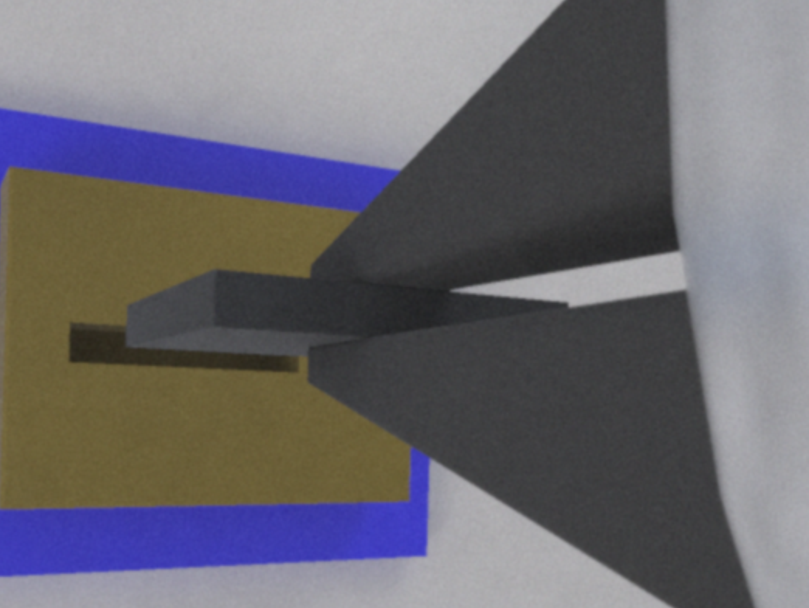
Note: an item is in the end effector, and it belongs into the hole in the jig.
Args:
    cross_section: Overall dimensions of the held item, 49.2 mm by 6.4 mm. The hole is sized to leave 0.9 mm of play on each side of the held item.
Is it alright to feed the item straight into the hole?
Yes. It's lined up and straight, so slide it straight in.
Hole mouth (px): (190, 348)
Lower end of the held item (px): (273, 335)
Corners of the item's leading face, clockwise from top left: (126, 305), (403, 325), (402, 361), (125, 346)
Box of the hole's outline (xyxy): [68, 322, 299, 373]
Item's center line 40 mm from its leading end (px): (390, 316)
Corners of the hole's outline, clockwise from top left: (69, 322), (299, 336), (298, 373), (68, 362)
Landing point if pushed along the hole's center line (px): (190, 349)
